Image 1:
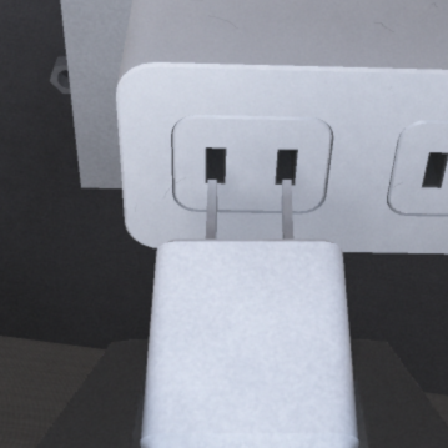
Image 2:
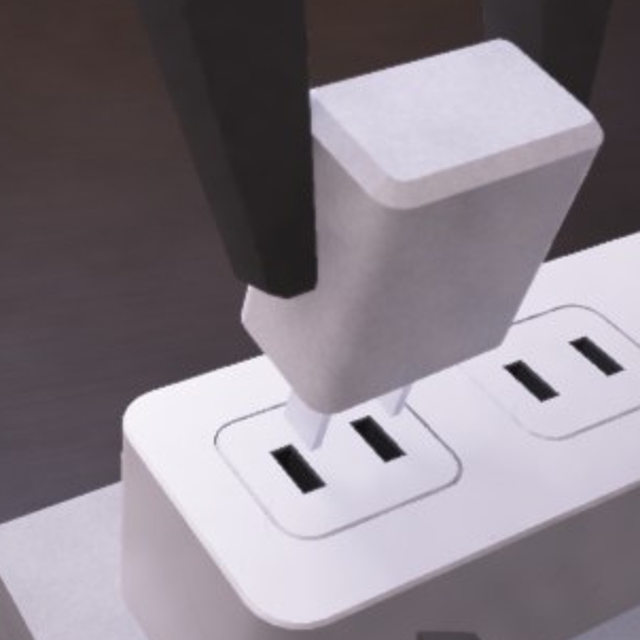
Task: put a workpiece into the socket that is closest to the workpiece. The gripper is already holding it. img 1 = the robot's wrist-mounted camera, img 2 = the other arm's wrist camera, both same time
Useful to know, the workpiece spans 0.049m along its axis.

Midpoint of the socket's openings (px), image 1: (251, 166)
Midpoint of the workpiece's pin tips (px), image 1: (249, 189)
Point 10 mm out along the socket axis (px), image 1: (251, 204)
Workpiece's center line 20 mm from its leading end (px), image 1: (249, 288)
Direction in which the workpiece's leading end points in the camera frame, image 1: [0.00, -0.75, 0.66]
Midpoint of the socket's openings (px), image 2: (338, 453)
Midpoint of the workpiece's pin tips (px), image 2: (341, 416)
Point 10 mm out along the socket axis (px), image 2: (349, 397)
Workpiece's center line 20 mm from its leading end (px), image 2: (380, 310)
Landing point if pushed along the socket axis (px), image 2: (334, 452)
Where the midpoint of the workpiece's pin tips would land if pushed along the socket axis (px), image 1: (249, 165)
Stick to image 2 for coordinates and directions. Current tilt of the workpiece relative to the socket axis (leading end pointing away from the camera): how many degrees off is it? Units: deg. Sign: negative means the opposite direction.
7
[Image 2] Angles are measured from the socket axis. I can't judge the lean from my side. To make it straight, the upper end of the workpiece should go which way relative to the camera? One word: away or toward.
away
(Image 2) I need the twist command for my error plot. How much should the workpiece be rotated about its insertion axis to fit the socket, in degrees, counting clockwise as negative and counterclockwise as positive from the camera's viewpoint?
-2°
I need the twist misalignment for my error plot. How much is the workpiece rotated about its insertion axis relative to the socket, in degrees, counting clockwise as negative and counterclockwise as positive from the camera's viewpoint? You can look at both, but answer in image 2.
2°
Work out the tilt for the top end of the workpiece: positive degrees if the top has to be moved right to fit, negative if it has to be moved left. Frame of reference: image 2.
-6°
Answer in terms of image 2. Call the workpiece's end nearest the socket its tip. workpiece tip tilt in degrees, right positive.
-6
